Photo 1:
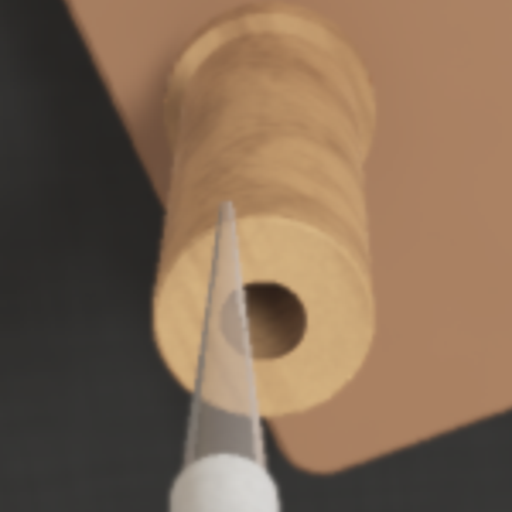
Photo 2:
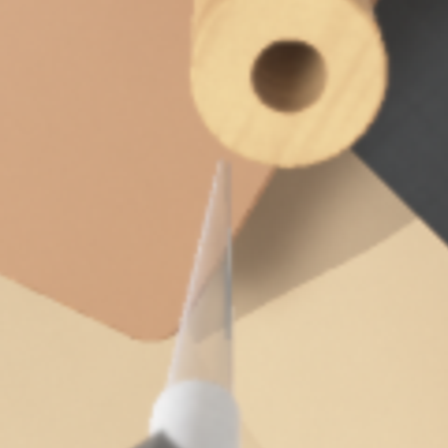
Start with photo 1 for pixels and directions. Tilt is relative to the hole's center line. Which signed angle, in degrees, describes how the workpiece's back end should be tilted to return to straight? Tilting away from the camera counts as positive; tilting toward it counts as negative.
+2°
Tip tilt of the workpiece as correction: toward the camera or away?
As correction, the tip should be tilted 2° toward the camera.
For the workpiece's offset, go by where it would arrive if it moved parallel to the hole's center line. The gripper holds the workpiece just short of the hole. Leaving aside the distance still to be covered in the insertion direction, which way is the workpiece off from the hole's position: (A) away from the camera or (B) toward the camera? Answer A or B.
B
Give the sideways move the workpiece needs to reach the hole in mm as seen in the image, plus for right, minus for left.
+3.8 mm
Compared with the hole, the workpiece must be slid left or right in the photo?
Right
